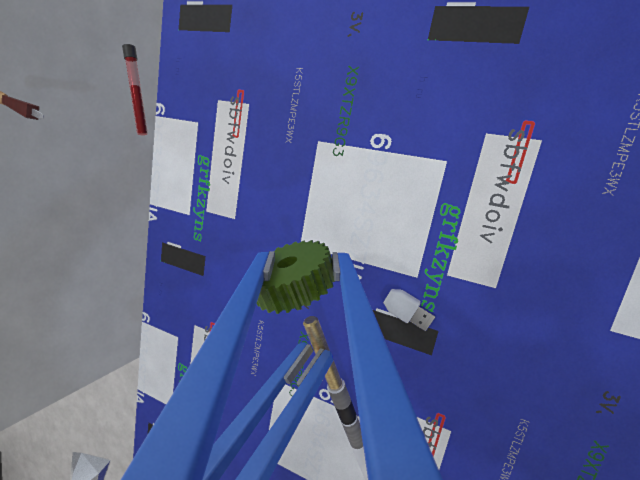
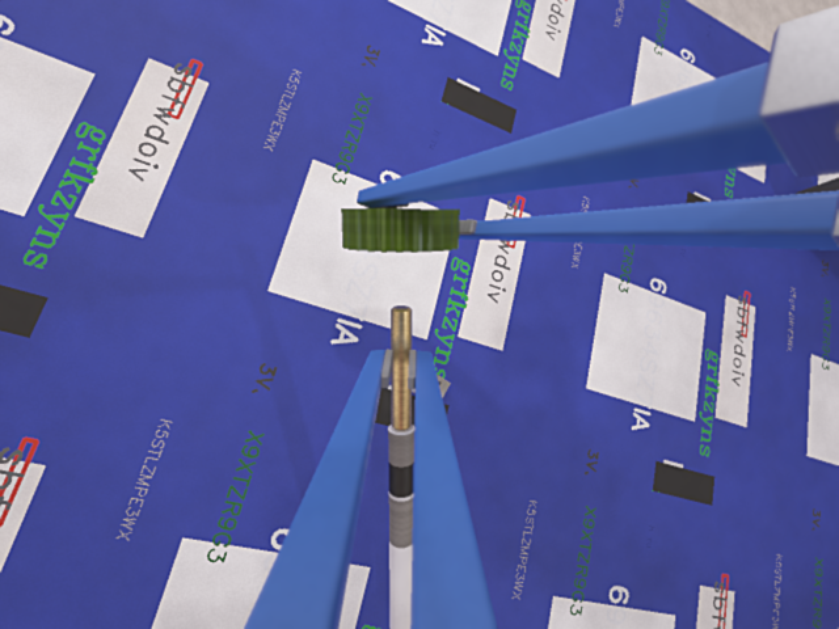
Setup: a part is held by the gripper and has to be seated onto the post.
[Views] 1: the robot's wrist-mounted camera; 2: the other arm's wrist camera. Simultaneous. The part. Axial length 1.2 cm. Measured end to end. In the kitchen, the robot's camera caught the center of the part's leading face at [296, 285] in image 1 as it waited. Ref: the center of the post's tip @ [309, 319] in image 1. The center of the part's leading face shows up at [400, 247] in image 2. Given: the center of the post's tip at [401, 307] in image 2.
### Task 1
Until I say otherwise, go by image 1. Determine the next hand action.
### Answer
It's lined up and straight, so slide it straight on.
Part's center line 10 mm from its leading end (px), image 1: [288, 265]
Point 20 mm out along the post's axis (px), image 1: [295, 283]
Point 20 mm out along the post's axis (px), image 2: [401, 244]
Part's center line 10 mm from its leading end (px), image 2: [400, 214]
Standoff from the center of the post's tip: 19.2 mm
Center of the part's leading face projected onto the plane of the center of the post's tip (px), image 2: [401, 307]
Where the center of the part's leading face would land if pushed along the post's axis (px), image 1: [309, 319]

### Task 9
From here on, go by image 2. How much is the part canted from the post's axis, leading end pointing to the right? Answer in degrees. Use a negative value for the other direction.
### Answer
0.1
